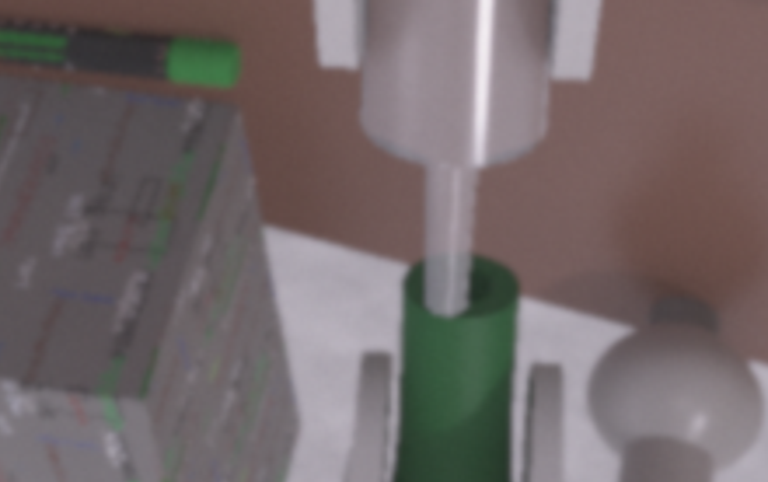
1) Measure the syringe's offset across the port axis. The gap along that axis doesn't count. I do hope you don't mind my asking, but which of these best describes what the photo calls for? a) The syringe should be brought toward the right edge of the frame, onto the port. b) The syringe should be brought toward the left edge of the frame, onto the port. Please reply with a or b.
a
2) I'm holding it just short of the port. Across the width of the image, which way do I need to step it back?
To the right.
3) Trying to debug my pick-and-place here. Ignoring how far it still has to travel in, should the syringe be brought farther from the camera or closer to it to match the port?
Farther
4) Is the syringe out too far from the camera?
No
